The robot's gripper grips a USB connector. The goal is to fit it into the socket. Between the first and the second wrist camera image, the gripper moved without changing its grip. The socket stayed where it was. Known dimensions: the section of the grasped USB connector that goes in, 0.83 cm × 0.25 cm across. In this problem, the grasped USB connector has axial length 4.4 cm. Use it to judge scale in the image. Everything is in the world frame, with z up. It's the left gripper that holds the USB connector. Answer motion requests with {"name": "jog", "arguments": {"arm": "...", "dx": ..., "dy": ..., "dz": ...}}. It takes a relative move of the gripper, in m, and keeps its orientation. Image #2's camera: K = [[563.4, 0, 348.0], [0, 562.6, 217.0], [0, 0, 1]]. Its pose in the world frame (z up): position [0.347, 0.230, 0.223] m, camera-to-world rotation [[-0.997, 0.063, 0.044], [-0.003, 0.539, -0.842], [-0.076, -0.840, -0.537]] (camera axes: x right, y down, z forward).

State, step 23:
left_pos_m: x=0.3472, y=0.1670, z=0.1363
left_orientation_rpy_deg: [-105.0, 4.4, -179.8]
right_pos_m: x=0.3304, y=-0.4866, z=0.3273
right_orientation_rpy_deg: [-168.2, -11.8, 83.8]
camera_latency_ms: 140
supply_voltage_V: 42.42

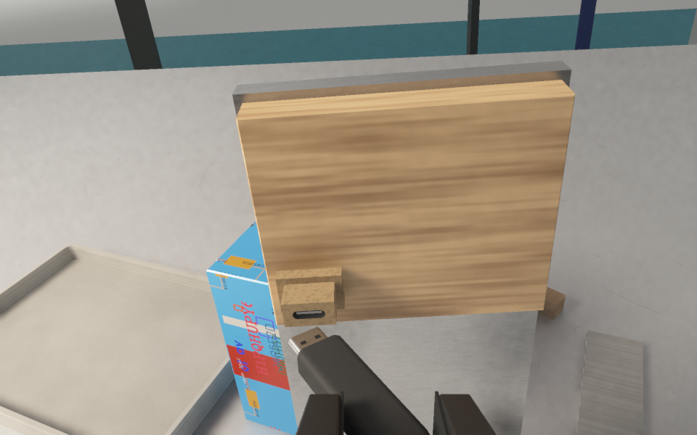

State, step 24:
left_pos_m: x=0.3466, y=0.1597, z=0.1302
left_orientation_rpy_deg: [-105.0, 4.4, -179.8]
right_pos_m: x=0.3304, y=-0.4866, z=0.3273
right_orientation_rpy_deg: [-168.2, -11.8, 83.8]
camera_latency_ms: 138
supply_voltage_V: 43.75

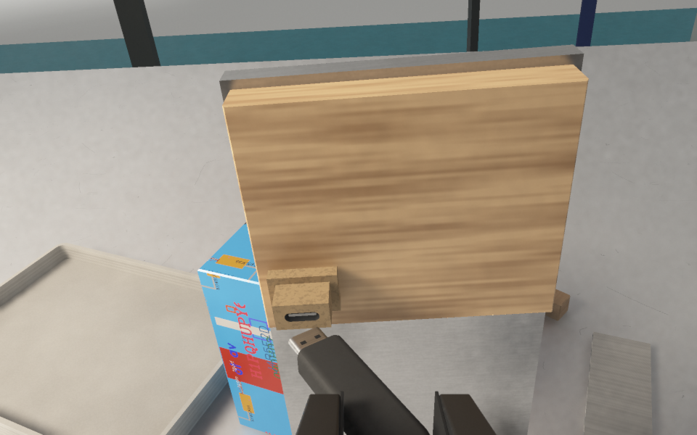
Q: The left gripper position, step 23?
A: x=0.3472, y=0.1670, z=0.1363
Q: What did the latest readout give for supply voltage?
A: 43.75 V
